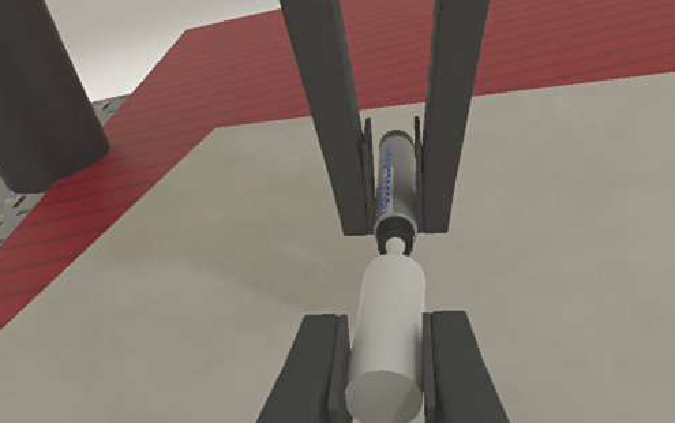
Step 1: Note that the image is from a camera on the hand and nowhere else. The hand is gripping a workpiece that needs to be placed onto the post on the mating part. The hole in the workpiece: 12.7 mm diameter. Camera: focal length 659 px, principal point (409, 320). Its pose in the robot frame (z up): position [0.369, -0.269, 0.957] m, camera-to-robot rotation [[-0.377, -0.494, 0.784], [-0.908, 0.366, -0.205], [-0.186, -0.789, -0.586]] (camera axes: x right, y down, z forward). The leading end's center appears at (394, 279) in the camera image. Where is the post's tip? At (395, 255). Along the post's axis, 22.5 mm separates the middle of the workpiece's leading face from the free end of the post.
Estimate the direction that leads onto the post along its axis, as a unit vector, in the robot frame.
[0.93, -0.37, -0.01]
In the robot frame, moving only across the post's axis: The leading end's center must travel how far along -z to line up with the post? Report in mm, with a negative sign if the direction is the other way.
6
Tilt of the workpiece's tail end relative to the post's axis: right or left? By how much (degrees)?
Left, 2.3 degrees
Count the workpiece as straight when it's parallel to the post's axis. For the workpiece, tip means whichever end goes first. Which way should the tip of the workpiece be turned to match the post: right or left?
Left
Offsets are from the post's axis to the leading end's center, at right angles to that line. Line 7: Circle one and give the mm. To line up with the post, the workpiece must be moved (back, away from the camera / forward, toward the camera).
Back, away from the camera, 6 mm
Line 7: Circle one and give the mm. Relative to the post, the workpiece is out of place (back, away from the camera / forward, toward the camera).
Forward, toward the camera, 6 mm
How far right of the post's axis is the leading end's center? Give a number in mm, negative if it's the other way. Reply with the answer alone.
0
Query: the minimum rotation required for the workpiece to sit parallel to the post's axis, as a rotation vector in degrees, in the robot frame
[0, 0, 2]
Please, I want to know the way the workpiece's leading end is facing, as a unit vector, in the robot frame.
[0.91, -0.41, -0.02]
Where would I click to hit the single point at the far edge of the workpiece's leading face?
(394, 305)
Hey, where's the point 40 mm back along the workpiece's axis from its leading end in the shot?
(385, 381)
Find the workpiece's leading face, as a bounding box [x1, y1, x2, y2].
[363, 253, 425, 305]
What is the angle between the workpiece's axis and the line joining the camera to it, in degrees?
32.4 degrees
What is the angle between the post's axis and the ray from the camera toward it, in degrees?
30.2 degrees
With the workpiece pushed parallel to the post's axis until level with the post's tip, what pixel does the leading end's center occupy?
(395, 238)
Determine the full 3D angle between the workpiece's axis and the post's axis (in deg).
2.3 degrees
